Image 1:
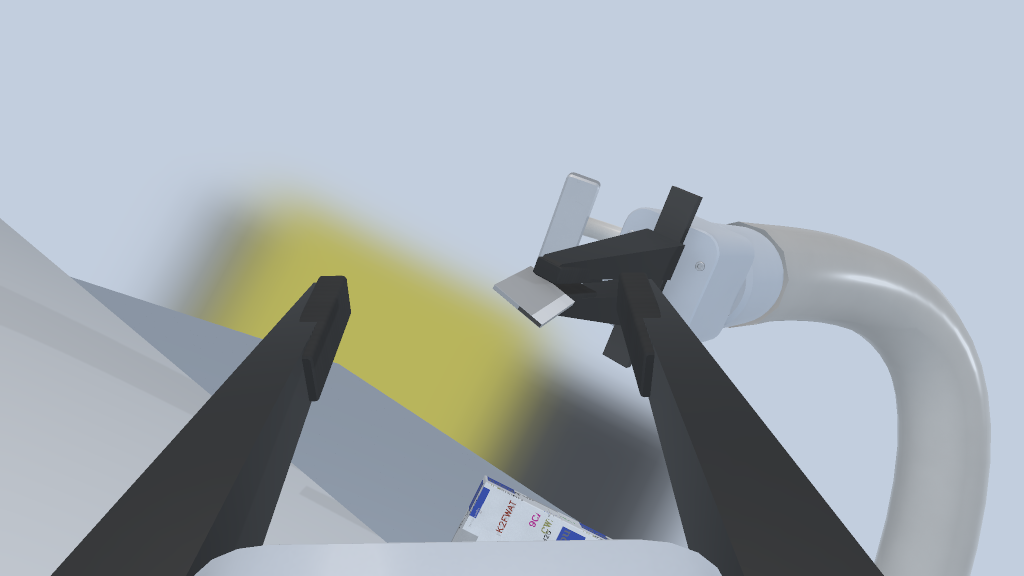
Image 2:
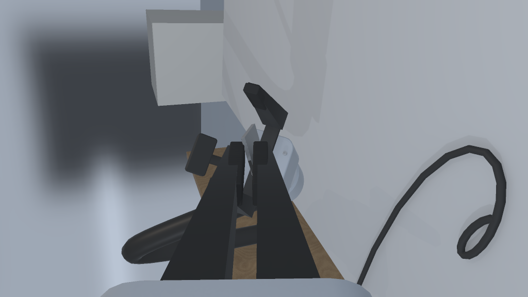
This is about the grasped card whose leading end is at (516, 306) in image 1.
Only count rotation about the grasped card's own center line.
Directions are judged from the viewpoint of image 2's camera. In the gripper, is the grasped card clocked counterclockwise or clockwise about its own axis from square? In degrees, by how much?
counterclockwise, 15°
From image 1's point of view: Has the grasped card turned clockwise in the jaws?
yes
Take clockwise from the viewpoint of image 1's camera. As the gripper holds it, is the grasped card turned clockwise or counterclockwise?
clockwise
